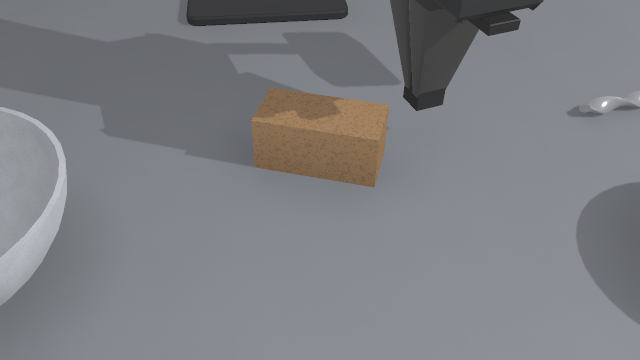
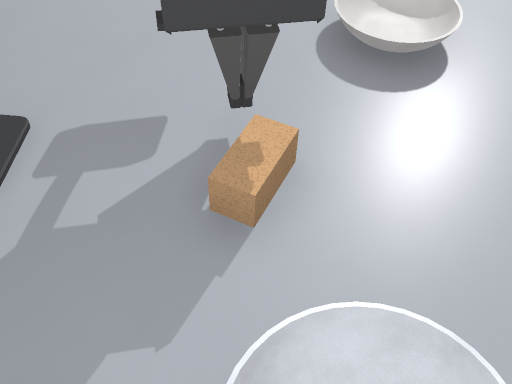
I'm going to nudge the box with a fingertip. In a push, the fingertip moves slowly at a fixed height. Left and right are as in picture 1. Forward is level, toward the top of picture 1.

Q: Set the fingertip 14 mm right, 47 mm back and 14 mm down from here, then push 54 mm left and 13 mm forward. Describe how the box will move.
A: It slides along with almost no turn.
